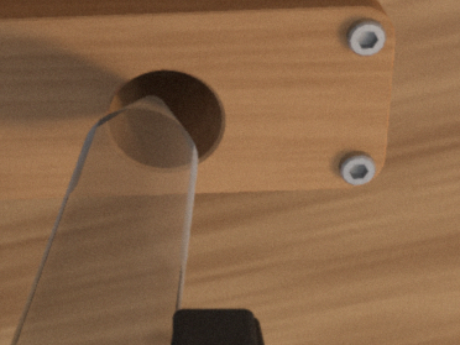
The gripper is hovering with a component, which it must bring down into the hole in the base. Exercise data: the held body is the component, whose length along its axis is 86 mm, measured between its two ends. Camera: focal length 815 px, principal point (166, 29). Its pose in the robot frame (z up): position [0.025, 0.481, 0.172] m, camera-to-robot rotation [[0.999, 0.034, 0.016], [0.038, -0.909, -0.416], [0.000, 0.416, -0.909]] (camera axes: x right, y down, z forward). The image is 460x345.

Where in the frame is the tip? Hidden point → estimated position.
(152, 107)

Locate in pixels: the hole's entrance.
(165, 122)

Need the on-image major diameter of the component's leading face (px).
26 px

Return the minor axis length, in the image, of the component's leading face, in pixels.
22 px

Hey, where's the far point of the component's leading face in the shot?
(152, 118)

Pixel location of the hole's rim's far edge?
(164, 170)

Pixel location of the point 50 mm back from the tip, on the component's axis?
(105, 303)

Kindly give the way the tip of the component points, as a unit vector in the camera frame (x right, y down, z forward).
[0.10, -0.41, 0.91]

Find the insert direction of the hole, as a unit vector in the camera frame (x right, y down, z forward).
[0.00, -0.42, 0.91]

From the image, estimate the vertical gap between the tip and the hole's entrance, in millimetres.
2.0 mm

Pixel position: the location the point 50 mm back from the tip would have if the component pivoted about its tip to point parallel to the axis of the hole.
(145, 306)

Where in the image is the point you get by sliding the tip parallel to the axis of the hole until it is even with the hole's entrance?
(152, 101)

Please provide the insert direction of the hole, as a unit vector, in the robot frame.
[0.00, 0.00, -1.00]

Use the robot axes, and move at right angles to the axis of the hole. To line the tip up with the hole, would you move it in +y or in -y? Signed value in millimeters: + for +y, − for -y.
-4.3

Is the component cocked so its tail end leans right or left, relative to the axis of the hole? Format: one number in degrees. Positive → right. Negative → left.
-6

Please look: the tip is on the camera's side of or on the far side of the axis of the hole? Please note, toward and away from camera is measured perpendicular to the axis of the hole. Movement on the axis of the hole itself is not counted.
camera's side

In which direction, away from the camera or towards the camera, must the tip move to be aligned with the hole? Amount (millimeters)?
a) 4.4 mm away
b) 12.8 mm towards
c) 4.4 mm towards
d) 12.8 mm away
a

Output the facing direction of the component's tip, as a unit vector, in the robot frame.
[0.10, 0.00, -0.99]

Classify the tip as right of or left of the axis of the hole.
left

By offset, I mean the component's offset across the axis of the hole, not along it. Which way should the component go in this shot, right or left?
It should go right.

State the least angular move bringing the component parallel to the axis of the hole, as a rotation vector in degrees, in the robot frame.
[0, 6, 0]

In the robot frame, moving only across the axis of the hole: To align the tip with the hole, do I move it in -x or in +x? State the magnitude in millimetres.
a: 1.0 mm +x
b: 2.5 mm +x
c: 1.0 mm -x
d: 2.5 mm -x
b
